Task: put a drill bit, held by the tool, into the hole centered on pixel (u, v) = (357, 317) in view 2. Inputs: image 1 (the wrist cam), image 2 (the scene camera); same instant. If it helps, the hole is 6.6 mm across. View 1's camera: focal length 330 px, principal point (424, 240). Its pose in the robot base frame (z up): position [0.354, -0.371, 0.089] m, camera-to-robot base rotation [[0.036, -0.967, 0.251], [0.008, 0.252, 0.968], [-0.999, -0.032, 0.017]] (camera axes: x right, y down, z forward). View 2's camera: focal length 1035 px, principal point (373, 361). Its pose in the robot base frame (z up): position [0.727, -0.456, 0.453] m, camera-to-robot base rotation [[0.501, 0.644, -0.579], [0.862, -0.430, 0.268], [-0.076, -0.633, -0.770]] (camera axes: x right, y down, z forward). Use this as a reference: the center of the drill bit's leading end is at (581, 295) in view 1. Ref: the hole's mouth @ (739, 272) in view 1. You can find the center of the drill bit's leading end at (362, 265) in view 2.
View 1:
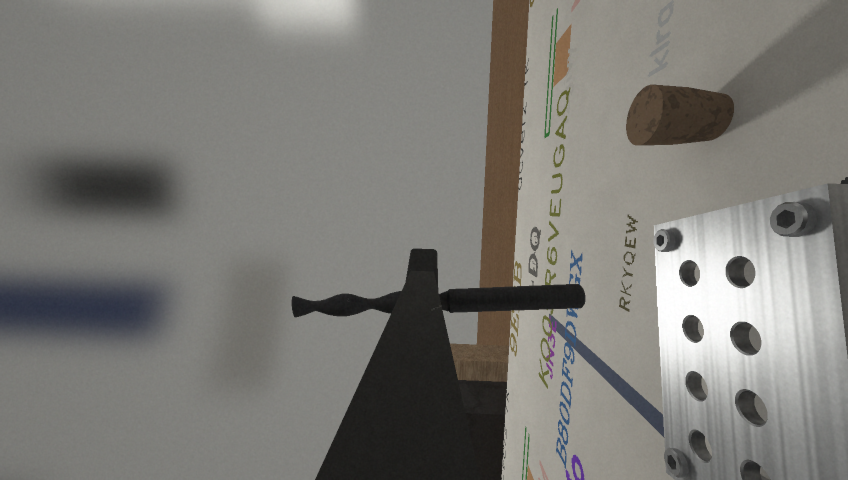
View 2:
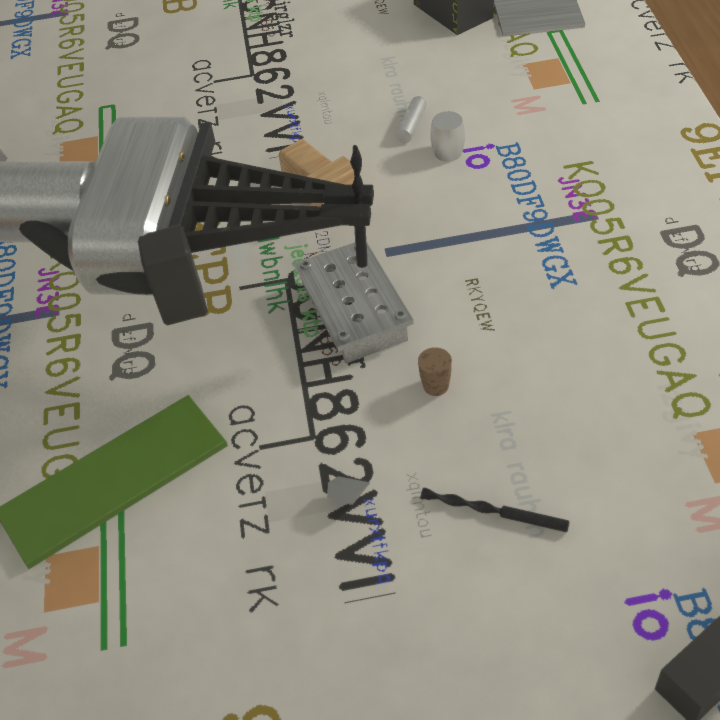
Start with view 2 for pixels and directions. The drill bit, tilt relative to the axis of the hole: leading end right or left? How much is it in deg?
left, 3°

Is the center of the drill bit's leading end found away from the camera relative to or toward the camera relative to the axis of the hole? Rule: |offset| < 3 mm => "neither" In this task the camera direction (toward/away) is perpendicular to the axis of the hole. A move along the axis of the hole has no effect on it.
away

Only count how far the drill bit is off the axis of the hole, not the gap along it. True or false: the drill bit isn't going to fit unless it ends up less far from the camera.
True
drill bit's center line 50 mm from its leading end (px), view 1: (385, 303)
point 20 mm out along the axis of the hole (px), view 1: (650, 269)
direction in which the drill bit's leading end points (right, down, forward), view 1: [1.00, -0.05, -0.08]
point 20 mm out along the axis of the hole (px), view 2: (354, 293)
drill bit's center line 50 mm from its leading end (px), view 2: (357, 189)
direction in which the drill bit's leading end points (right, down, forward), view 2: [0.04, 0.71, 0.71]
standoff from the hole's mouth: 32 mm
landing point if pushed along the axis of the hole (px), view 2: (366, 304)
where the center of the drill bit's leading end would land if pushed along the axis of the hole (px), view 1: (710, 300)

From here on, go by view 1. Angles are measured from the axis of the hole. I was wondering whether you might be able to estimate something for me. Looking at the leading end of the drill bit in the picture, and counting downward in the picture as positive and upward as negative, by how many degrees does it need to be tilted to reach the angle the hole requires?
+4°

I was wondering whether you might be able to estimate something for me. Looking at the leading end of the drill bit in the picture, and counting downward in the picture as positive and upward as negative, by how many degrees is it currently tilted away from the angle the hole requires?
-4°
